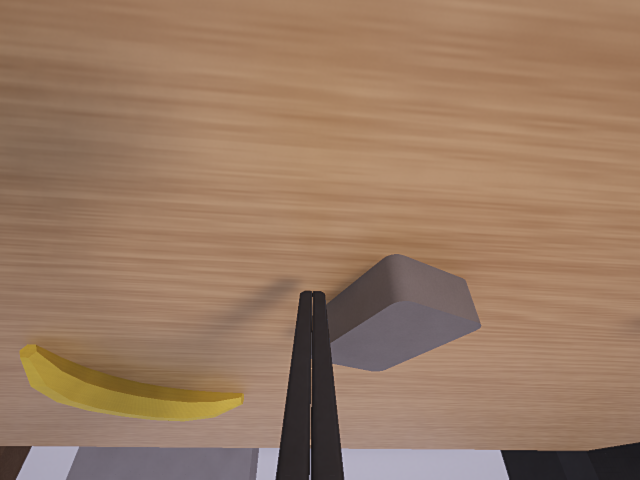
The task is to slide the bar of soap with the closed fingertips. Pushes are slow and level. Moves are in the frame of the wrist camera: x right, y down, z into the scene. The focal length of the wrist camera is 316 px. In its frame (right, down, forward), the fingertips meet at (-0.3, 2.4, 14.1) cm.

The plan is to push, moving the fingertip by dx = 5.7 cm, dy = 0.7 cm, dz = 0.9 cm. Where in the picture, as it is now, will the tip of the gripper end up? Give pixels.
(433, 306)

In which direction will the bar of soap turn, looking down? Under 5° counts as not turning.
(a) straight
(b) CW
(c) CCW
b
